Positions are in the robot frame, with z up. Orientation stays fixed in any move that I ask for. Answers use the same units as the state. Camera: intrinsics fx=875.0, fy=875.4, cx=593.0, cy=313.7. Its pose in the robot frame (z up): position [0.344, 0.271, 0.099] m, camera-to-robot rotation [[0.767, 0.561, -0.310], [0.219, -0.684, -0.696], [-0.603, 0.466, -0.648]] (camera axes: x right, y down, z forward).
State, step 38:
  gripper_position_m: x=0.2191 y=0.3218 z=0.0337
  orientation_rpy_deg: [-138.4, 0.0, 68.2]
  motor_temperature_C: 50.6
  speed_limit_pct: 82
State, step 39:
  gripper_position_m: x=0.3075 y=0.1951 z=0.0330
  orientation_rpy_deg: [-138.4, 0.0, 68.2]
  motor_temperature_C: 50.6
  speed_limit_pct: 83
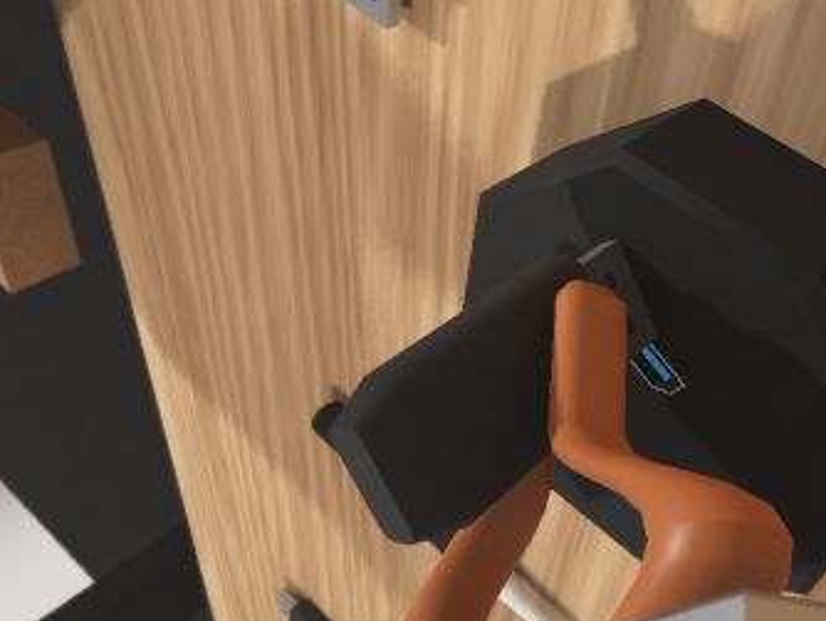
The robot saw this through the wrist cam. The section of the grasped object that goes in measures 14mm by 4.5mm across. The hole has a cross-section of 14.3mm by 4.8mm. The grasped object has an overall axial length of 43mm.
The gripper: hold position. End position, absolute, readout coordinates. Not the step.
x=0.3075 y=0.1951 z=0.0330
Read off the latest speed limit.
83%
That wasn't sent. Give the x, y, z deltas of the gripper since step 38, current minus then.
x=0.0884 y=-0.1267 z=-0.0007
